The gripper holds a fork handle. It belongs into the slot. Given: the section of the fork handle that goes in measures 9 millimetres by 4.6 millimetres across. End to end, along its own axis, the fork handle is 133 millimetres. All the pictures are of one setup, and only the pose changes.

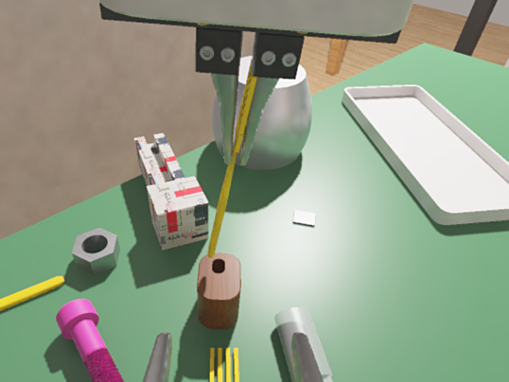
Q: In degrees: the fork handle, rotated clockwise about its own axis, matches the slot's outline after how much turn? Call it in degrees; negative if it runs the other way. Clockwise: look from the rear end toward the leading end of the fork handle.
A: 0.0
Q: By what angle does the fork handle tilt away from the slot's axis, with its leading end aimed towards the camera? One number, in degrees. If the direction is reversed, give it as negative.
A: -3.9
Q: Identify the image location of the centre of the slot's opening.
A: [218, 266]

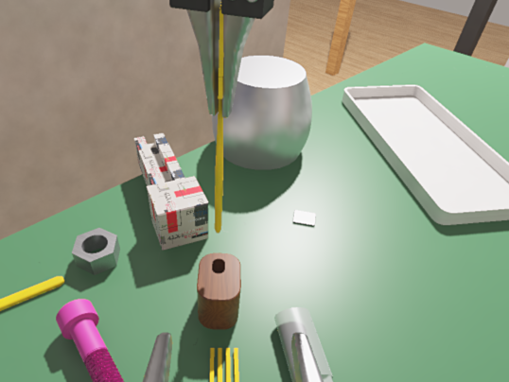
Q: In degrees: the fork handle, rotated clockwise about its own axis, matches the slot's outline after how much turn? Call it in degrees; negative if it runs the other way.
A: 0.1
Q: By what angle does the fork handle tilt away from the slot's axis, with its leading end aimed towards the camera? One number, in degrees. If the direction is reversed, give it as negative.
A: 2.1
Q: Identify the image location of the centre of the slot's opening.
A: [218, 266]

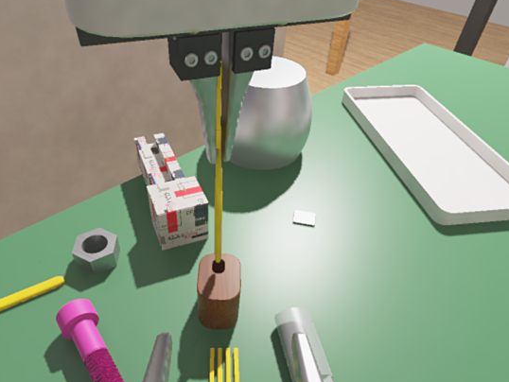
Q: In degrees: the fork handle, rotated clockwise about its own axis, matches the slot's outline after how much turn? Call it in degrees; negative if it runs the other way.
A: 0.0
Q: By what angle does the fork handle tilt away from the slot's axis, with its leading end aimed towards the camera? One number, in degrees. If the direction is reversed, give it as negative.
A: 0.0
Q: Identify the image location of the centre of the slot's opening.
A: [218, 266]

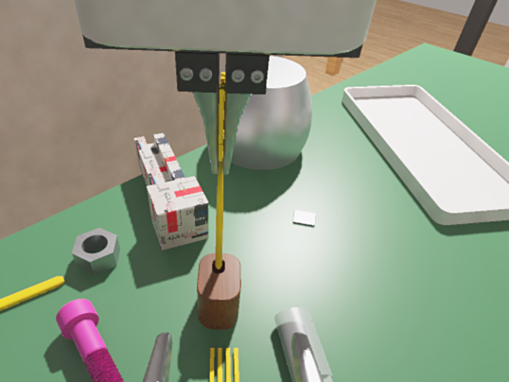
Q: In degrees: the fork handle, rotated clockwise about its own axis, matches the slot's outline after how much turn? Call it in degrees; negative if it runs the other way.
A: 0.0
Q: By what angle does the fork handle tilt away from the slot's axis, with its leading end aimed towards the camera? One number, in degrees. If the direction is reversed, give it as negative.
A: 0.0
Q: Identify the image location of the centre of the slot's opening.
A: [218, 266]

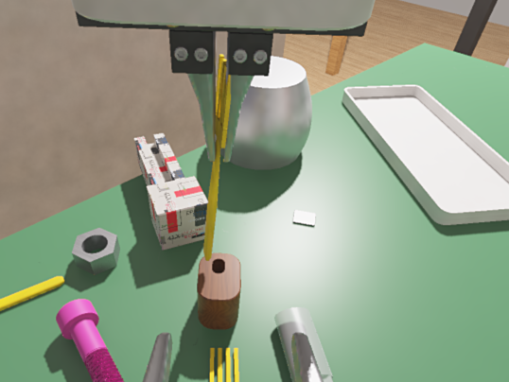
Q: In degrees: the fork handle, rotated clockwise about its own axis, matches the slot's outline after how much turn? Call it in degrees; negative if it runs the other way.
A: 15.8
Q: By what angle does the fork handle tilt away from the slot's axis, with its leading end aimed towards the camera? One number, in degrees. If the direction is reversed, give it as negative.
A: -0.2
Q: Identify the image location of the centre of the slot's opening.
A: [218, 266]

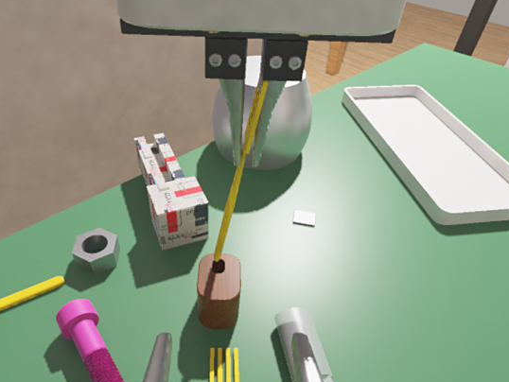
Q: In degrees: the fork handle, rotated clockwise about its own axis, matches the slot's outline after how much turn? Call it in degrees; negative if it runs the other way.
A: 0.2
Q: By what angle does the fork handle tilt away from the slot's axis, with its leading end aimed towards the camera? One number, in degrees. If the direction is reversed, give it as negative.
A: -0.4
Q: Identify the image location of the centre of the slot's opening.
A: [218, 266]

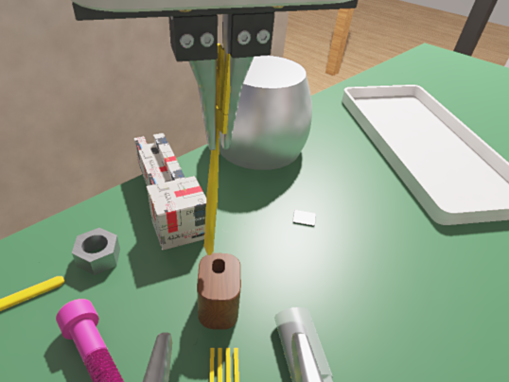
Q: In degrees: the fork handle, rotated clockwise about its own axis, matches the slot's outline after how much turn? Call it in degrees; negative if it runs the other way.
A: 27.9
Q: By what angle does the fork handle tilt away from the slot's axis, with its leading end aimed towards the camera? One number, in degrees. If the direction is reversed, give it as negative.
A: 1.6
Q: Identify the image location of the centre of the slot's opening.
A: [218, 266]

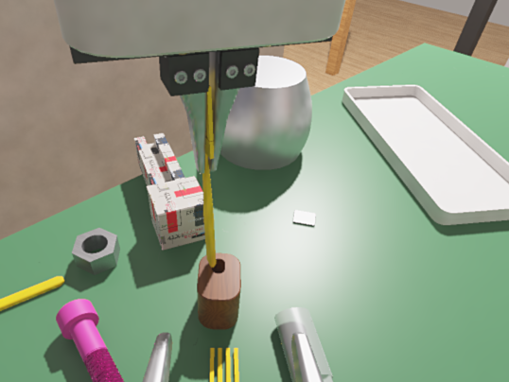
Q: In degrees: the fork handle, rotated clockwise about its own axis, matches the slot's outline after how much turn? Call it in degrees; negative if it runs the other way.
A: 28.4
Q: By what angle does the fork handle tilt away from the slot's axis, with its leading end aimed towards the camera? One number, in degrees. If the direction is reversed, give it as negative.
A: -0.1
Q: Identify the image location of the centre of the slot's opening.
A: [218, 266]
